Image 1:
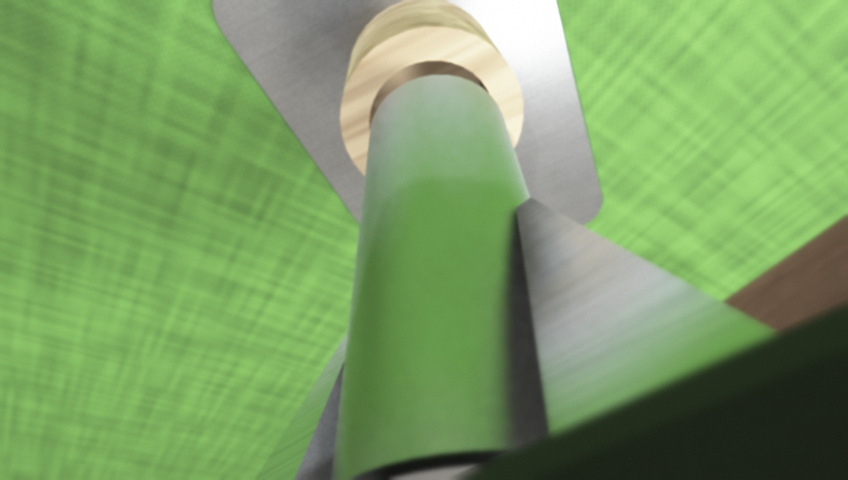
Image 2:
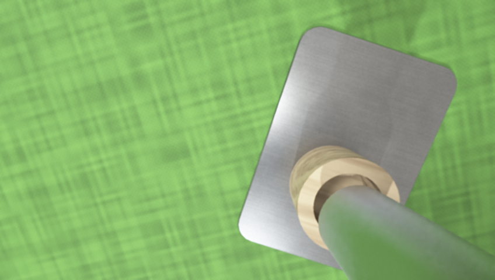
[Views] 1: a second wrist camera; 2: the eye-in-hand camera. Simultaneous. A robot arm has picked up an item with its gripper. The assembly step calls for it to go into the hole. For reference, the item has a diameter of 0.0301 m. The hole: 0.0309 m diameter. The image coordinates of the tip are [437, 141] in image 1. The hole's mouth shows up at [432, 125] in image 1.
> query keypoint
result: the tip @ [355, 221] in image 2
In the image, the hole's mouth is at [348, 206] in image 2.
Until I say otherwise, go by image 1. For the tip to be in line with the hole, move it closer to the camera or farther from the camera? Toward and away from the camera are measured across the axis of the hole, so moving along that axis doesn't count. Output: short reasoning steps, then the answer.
Image 1: tip at [437, 141], hole at [432, 125]
Image 2: tip at [355, 221], hole at [348, 206]
Let g be the gap along the axis, d the offset away from image 1's camera, and s the offset to the right in image 1
s ≈ 0.5 mm
In image 1 it looks 3.6 mm out along the axis: 0.42 g + 0.91 d = 3.6
In image 2 it looks 5.9 mm out along the axis: 0.49 g - 0.26 d - 0.83 s = 5.9
Solving: g = 12.0 mm, d = -1.6 mm
Answer: farther
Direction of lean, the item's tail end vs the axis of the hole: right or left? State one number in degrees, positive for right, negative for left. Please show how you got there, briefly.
Tip at [437, 141]
50 mm back along its center line: [456, 332]
If it were straight, that would be at [472, 311]
The difference has a component of 19.5 px left
At about 7.32 px/mm, that's 19.5 / 7.32 = 2.7 mm
Its tail end leans asin(2.7 / 50) = 3° that way, so its tip points right
Answer: -3
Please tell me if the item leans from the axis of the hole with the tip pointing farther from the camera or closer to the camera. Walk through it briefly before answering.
If it were straight, the item would be seen about 27° from end-on
It's seen about 32° from end-on
Its tail end leans 32 - 27 = 5° farther from the camera, so its tip points closer to the camera
Answer: closer
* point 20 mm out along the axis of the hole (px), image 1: [440, 165]
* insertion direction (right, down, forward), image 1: [-0.07, -0.63, 0.78]
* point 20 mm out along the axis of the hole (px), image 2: [367, 229]
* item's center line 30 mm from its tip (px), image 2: [404, 267]
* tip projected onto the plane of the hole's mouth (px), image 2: [345, 209]
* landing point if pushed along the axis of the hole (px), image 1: [433, 118]
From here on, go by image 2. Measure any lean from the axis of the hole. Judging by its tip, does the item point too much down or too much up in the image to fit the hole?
down
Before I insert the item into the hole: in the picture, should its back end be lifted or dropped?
Dropped
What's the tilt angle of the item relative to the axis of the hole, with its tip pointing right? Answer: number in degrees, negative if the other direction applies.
-5
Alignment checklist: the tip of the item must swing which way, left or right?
right
